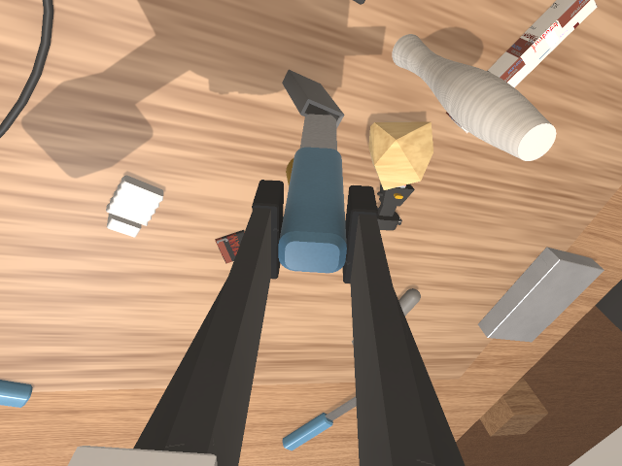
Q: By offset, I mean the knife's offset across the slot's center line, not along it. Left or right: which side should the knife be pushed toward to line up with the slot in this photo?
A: right
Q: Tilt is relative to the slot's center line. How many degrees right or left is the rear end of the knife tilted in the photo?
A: 17° left.
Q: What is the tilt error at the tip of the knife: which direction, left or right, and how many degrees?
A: Right, 17°
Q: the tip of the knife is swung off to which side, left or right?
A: right
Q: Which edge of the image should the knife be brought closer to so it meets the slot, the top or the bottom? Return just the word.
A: bottom
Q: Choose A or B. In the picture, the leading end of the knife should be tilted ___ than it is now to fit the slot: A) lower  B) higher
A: B
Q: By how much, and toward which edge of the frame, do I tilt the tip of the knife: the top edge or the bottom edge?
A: 7° toward the top edge
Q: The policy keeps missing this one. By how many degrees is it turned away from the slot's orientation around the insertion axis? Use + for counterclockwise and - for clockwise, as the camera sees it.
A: 25°
